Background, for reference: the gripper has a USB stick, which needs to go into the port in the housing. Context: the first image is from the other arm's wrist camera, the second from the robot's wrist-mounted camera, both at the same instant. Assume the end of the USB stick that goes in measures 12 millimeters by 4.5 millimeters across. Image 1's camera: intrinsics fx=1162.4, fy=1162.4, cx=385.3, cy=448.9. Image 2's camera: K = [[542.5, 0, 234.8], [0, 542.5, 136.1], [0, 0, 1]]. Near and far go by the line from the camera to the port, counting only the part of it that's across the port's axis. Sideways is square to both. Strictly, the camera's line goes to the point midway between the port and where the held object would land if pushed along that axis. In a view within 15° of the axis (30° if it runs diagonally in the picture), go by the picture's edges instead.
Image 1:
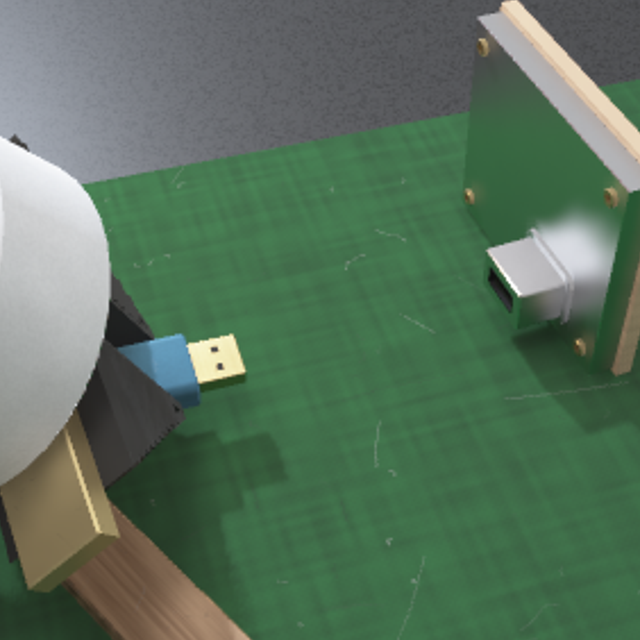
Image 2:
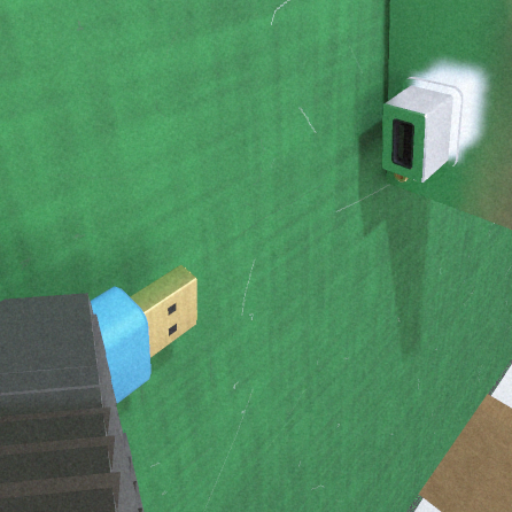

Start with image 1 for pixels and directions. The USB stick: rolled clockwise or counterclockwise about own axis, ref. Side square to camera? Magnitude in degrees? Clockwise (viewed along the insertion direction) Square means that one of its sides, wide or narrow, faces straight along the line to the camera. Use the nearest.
Counterclockwise, 34 degrees
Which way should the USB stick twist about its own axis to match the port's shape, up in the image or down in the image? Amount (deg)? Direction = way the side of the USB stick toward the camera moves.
Up, 9 degrees
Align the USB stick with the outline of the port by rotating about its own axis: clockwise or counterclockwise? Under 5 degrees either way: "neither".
Counterclockwise
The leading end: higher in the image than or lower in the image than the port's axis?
Higher
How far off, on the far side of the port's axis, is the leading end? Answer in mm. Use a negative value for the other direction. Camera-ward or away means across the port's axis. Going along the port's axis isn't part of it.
2.5
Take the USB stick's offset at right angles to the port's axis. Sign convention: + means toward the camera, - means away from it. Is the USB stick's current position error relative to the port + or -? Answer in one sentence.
The error is -.
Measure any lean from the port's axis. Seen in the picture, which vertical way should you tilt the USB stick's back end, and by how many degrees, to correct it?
Down, 3°
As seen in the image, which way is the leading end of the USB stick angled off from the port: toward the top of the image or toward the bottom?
bottom
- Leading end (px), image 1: (240,358)
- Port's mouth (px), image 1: (500,289)
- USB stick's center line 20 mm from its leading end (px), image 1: (160,376)
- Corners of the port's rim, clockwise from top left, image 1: (490,267), (512,298), (510,312), (489,281)
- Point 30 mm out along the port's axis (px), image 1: (395,320)
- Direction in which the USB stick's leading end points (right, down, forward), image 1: [0.95, -0.24, 0.22]
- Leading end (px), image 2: (189,294)
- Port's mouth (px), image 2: (402,144)
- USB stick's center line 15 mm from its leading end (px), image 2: (118,342)
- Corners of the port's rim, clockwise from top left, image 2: (394,120), (412,125), (410,167), (393,161)
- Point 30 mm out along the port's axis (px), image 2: (330,200)
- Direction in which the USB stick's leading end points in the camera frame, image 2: [0.71, -0.35, 0.61]
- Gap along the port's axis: 70.5 mm
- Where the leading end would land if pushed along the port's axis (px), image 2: (400,133)
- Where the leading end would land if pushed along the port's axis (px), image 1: (495,284)
